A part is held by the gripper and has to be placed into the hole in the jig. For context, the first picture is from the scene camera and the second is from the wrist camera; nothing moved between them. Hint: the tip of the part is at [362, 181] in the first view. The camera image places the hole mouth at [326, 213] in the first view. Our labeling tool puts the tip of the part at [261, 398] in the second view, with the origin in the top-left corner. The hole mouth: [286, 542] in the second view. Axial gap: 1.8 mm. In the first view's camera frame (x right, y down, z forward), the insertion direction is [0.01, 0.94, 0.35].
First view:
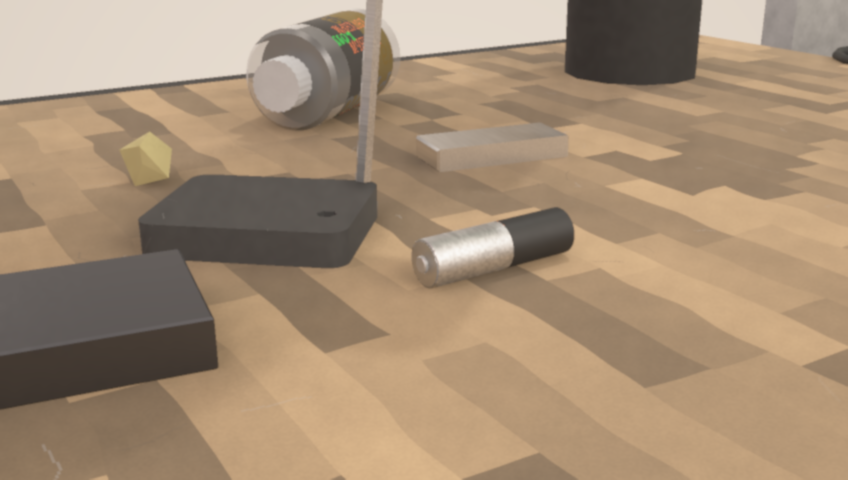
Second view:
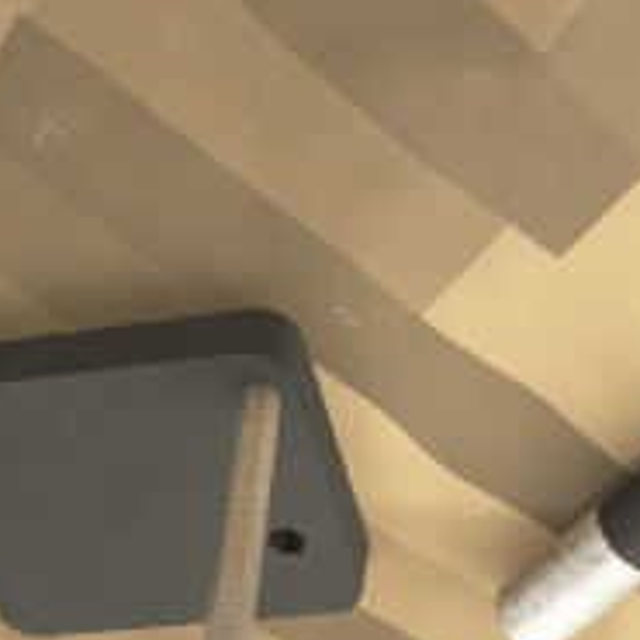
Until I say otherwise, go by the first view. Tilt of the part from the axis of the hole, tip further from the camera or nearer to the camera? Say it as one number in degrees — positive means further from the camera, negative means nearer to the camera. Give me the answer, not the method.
1
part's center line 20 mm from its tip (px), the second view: [248, 488]

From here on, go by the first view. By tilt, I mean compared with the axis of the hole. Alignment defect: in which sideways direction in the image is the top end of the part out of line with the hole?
Right

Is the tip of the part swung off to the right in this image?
No.
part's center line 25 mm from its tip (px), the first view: [367, 108]
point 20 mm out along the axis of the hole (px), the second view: [266, 634]
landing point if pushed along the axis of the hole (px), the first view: [363, 186]

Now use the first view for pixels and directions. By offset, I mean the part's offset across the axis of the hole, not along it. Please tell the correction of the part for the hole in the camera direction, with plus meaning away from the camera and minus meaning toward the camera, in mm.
-27 mm

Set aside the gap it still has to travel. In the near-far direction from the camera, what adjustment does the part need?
Move it nearer the camera.
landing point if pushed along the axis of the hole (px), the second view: [263, 390]

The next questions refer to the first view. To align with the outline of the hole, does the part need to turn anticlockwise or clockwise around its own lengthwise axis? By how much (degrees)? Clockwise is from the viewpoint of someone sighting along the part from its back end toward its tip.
Unclear from this view: somewhere between 13° clockwise and 15° anticlockwise. A closer look or another angle would help.

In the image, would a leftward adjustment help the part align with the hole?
Yes

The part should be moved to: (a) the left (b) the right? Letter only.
a

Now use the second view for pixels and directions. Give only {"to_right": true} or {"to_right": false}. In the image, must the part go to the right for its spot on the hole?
{"to_right": true}

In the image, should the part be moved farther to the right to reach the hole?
Yes

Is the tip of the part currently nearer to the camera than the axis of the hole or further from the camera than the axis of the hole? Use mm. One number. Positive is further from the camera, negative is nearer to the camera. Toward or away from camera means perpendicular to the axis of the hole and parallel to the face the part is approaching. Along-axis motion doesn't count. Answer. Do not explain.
-29
